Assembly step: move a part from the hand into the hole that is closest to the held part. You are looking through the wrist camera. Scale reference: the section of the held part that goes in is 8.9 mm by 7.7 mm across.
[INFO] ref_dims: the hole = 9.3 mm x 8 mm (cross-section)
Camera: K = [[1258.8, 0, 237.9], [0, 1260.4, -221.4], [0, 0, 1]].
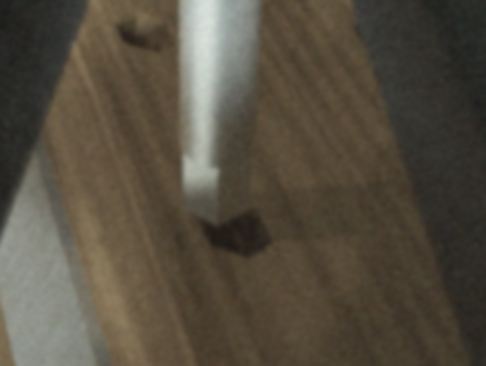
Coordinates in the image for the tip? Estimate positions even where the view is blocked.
(217, 197)

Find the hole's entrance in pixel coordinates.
(238, 228)

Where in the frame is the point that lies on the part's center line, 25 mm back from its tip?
(220, 41)

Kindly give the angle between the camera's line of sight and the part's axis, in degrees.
40 degrees

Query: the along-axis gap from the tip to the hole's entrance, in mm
3.6 mm

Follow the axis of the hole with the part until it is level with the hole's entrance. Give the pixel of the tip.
(210, 221)

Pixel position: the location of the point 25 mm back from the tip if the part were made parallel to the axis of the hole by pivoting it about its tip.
(269, 19)

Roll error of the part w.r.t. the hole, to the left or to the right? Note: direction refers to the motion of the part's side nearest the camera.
left

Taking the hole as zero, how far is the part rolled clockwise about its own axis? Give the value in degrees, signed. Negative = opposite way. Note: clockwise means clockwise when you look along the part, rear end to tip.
18

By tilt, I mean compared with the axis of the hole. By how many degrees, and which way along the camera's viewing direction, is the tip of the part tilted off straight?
14° away from the camera

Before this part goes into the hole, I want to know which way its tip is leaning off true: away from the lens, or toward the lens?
Away from the lens

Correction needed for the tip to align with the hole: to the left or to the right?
right
